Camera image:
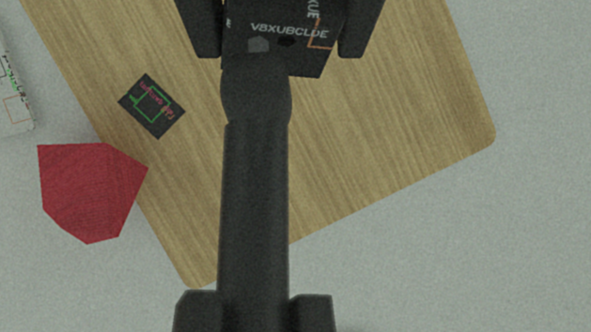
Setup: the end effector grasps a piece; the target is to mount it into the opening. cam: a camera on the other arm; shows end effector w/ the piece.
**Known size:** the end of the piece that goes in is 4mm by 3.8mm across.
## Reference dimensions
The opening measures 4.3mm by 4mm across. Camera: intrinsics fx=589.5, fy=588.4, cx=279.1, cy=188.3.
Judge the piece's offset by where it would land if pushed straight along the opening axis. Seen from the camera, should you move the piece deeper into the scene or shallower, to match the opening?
Deeper

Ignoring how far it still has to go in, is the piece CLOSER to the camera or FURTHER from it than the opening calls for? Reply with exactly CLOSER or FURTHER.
CLOSER

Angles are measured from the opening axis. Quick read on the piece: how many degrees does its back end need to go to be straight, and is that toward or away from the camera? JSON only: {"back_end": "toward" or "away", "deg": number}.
{"back_end": "away", "deg": 5}

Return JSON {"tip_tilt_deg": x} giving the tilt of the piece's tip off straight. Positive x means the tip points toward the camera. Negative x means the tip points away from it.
{"tip_tilt_deg": -5}

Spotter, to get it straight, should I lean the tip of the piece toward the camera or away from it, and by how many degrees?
Toward the camera, 5°

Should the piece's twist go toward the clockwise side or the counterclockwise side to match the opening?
clockwise

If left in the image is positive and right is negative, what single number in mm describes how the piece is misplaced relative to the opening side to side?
+5.7 mm

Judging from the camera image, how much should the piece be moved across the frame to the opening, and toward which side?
5.7 mm toward the right
